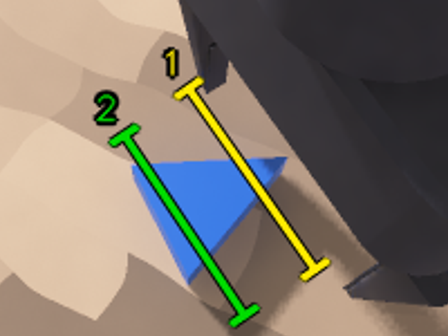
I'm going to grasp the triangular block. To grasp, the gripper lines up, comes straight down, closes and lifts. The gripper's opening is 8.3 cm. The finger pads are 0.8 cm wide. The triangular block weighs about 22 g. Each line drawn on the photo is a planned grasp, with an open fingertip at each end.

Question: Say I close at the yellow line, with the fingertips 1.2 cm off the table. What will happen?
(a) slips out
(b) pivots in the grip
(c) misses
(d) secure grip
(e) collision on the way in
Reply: d
